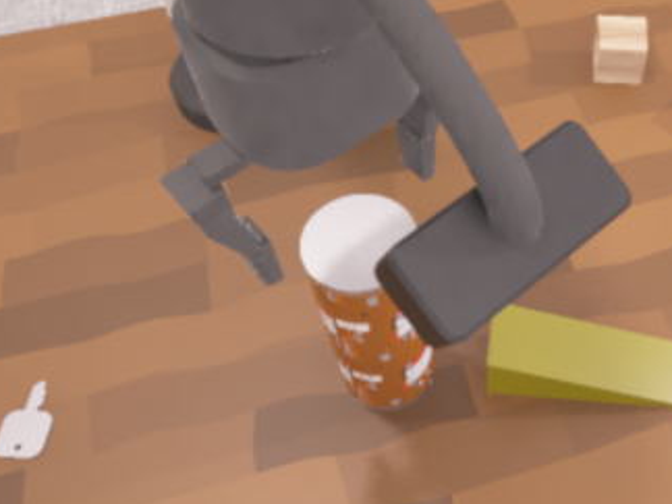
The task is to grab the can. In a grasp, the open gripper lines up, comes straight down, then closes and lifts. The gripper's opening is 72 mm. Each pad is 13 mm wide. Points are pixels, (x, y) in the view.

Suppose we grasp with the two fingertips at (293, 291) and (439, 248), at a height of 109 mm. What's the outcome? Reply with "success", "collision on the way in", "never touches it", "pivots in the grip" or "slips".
success
